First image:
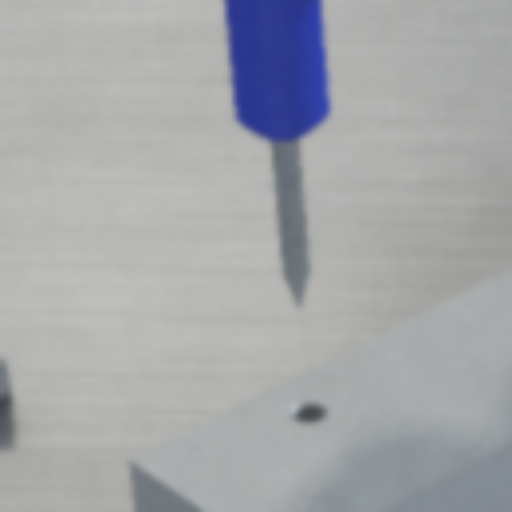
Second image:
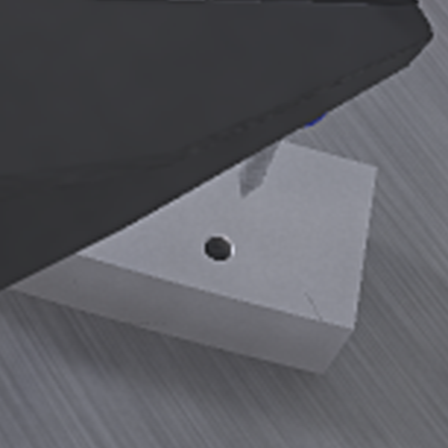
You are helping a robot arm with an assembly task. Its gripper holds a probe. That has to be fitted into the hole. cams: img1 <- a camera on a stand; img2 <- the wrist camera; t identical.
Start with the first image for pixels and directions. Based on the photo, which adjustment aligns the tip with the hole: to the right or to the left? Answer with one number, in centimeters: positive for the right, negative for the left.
0.0
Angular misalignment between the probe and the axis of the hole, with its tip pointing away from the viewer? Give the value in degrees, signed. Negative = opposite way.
-0.1
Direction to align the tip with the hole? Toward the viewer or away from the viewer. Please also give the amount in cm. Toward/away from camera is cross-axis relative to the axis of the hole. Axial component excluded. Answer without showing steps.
Away, 0.1 cm
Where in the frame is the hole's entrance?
(309, 412)
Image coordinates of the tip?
(299, 307)
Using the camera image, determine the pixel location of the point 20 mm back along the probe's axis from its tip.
(287, 168)
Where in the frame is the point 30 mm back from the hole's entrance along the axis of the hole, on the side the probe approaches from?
(292, 209)
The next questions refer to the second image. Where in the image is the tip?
(242, 195)
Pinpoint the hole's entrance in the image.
(218, 247)
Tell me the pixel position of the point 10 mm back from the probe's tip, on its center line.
(257, 161)
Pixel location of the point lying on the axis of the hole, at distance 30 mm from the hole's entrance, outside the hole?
(259, 147)
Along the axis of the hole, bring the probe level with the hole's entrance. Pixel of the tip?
(222, 246)
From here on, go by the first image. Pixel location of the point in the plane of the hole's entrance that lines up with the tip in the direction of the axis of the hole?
(308, 415)
